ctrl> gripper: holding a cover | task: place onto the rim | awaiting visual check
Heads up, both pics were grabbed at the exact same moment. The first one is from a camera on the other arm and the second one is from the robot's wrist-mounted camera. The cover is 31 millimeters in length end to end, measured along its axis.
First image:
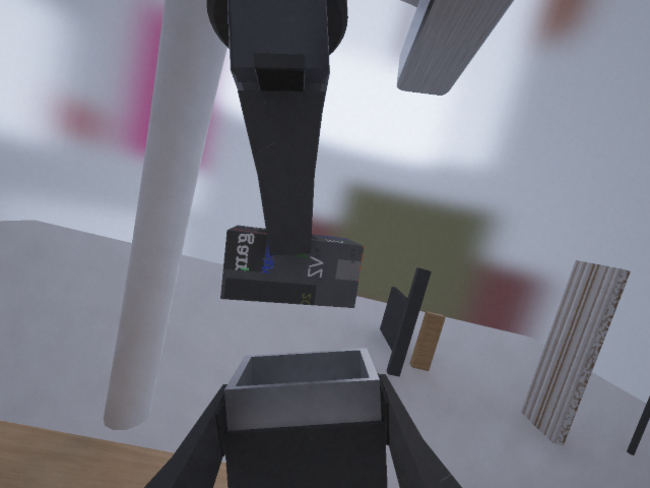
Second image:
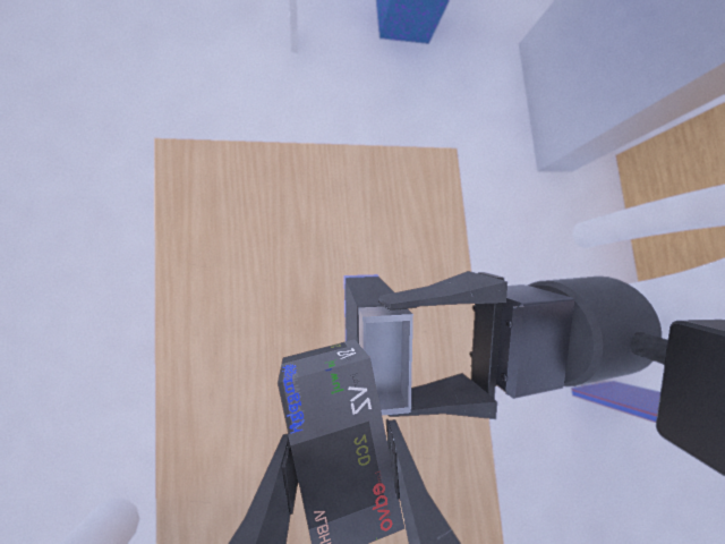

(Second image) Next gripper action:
Tilt the cover's rear end 6° left and 10° farther from the camera, pivoting on its leading end. Roll it 9° clockwise, as seen from its rear end. Shift the cover 31.3 mm right and 1.6 mm closer to the camera. Then push it straight on.

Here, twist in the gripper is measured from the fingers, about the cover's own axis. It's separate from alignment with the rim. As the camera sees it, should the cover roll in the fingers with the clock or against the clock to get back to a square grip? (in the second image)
with the clock

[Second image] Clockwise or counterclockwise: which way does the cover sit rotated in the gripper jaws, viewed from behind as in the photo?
Counterclockwise

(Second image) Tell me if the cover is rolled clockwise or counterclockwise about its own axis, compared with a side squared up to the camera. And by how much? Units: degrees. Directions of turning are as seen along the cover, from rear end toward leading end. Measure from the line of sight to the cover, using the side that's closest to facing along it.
clockwise, 1°
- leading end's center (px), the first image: [289, 293]
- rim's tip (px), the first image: [304, 366]
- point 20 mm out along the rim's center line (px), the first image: [301, 319]
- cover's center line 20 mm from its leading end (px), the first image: [293, 256]
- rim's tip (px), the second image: [387, 366]
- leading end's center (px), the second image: [333, 416]
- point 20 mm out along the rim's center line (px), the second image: [397, 387]
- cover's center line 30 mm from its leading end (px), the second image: [343, 457]
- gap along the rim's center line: 24.4 mm
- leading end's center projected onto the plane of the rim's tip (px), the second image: [331, 386]
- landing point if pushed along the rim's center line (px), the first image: [291, 338]

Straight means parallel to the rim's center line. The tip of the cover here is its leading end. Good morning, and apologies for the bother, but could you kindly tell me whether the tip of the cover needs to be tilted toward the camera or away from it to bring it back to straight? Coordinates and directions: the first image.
Toward

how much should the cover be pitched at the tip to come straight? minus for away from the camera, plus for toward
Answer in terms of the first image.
+5°
